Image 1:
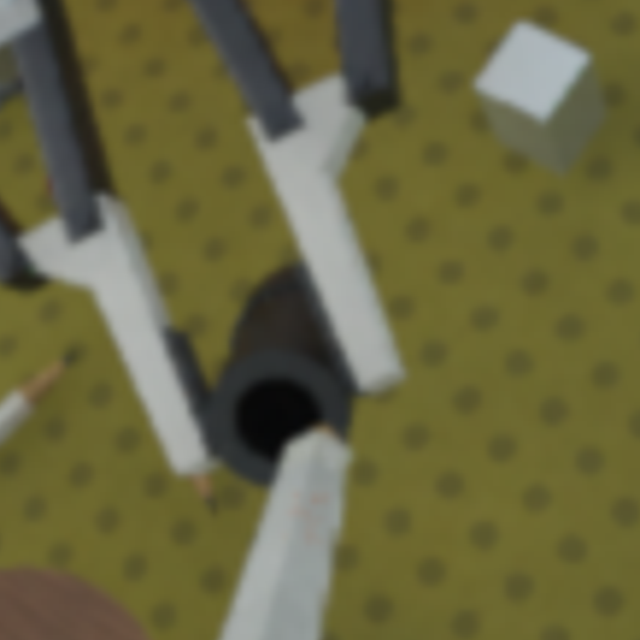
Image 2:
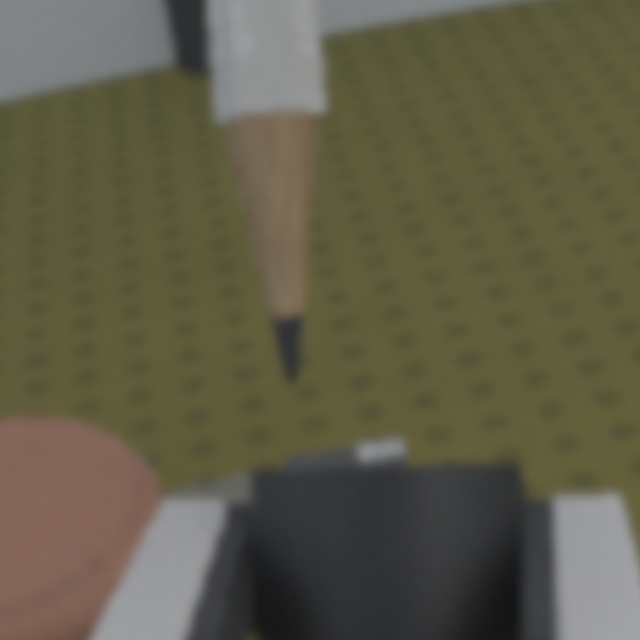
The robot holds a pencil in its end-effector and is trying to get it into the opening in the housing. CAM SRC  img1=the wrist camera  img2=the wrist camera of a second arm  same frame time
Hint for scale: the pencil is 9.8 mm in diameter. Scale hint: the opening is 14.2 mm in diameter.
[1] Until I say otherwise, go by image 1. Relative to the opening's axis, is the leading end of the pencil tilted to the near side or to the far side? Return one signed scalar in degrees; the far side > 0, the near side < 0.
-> +6
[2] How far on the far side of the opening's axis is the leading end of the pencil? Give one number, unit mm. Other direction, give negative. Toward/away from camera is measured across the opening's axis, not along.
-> -3.7
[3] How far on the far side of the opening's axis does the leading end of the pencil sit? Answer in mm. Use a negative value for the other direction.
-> -3.7
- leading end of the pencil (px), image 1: (327, 428)
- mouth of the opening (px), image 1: (277, 421)
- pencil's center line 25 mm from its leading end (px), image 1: (317, 466)
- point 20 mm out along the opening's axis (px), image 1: (264, 461)
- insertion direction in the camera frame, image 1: [0.10, -0.43, 0.90]
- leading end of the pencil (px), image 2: (292, 382)
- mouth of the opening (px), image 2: (386, 466)
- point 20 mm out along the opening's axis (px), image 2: (381, 235)
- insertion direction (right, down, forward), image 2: [0.02, 1.00, 0.00]
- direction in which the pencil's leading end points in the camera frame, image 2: [0.08, 0.99, 0.07]
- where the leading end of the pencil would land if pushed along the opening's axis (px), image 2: (294, 468)
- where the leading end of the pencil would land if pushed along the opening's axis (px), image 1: (330, 413)
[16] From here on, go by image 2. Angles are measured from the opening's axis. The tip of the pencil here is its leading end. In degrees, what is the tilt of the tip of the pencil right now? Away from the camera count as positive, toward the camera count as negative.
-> +4°
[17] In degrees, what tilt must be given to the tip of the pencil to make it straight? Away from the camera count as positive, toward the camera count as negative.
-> -4°
